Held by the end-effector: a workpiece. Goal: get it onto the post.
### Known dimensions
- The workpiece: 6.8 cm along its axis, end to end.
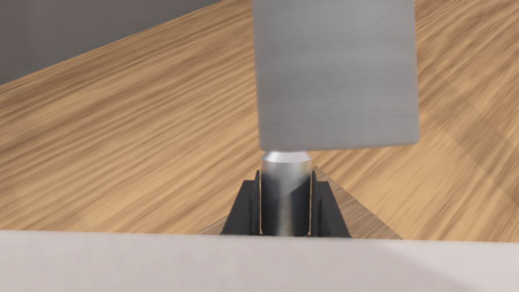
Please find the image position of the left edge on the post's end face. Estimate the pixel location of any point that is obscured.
(268, 149)
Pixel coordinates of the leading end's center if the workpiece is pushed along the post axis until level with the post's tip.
(333, 243)
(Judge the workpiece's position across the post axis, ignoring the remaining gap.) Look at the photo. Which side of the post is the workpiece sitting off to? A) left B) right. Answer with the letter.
B
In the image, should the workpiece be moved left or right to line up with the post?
Left
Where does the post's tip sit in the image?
(285, 149)
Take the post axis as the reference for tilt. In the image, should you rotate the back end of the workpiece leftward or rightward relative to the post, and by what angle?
Rightward, 4°
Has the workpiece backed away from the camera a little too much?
No
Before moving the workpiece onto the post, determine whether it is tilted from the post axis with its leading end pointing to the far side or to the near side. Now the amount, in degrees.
Near side, 9°
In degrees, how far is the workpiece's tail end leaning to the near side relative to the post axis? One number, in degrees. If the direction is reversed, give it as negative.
-9
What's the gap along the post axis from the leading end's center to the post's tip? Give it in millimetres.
11.5 mm
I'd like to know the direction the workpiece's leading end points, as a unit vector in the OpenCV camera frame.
[0.05, 1.00, 0.03]
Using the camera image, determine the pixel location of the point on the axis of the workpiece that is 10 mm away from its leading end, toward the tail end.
(332, 56)
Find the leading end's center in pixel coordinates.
(336, 146)
